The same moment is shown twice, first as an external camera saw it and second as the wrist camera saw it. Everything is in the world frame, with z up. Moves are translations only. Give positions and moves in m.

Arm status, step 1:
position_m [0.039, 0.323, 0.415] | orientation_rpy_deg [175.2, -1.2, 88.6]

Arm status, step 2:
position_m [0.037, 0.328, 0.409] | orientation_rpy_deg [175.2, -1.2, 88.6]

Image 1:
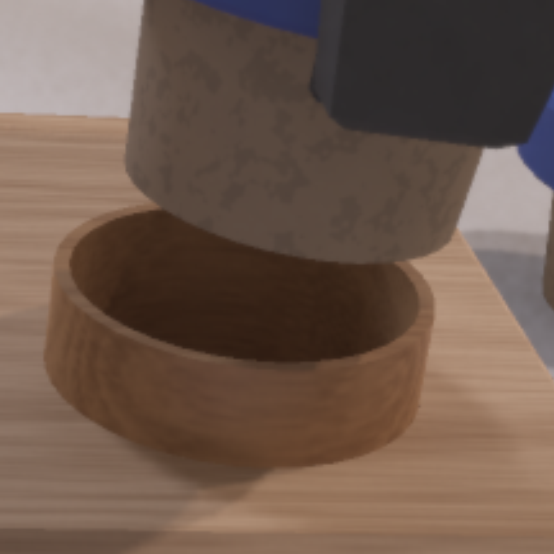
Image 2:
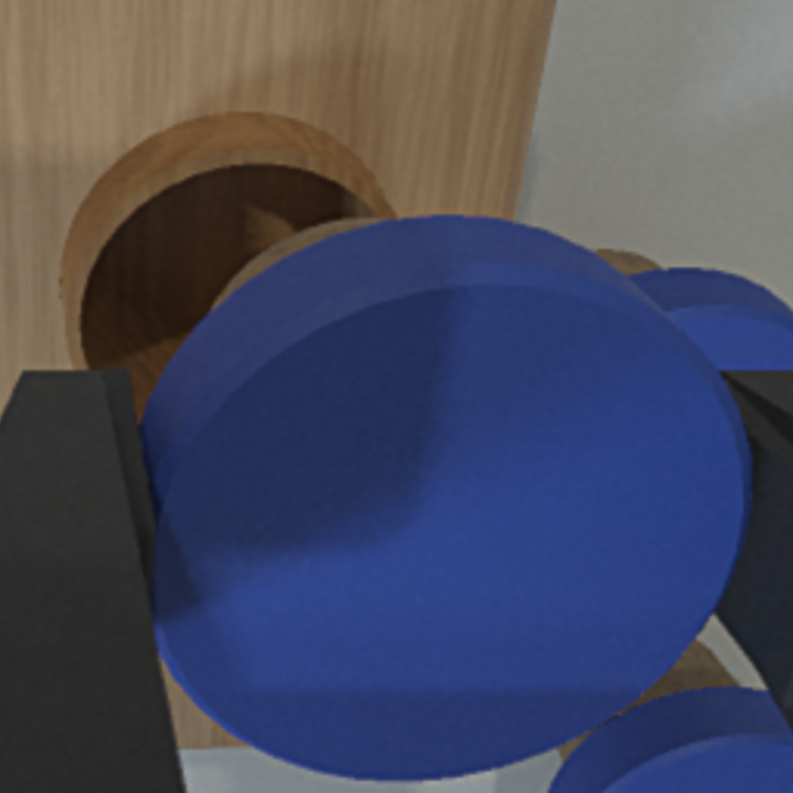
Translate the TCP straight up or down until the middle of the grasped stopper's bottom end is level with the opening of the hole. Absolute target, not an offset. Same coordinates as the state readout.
[0.037, 0.328, 0.397]
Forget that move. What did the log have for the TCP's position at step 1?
[0.039, 0.323, 0.415]
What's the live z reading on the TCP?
0.409
